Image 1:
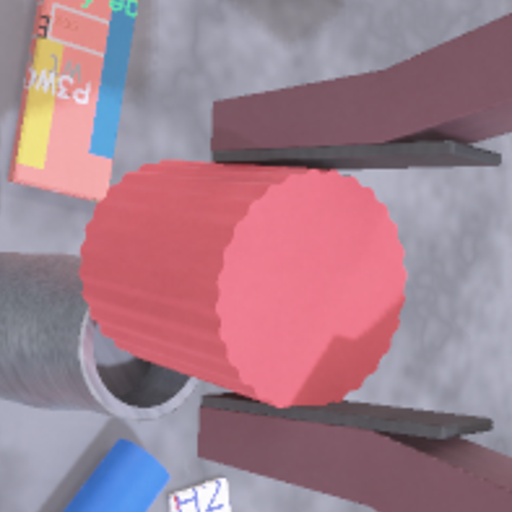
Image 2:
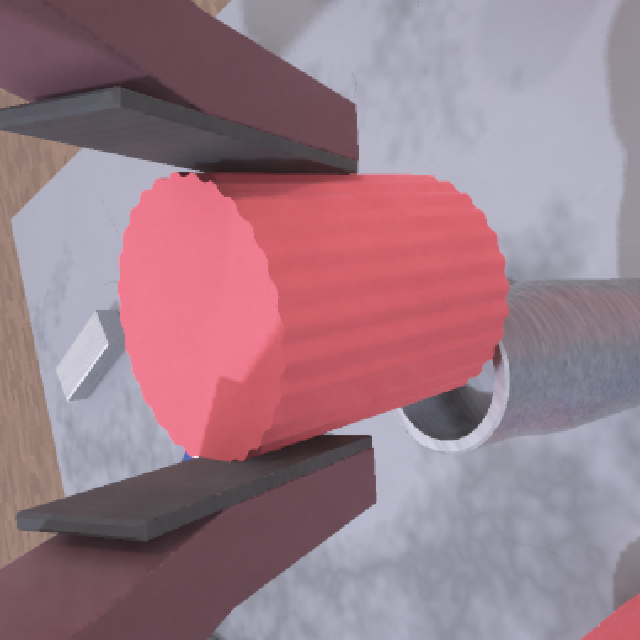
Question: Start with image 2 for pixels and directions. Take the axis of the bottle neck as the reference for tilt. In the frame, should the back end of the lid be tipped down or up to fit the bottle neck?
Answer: up
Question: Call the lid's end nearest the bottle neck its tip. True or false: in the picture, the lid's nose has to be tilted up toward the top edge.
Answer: False
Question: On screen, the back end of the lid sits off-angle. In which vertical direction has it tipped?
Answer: Down
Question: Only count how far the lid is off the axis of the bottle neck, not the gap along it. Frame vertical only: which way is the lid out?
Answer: Toward the top
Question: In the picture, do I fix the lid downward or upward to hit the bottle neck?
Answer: Fix it downward in the picture.
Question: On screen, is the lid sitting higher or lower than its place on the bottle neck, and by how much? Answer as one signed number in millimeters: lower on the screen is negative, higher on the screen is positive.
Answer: +11.6 mm
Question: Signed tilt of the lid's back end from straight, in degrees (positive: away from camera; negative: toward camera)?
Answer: +2°
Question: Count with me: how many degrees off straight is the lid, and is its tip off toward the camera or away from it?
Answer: 2 degrees, toward the camera.
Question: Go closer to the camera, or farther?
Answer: Farther.
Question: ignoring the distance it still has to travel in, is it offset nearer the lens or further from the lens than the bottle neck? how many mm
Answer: nearer the lens, 1.1 mm
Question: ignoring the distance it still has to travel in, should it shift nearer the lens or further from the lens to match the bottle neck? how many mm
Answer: further from the lens, 1.1 mm
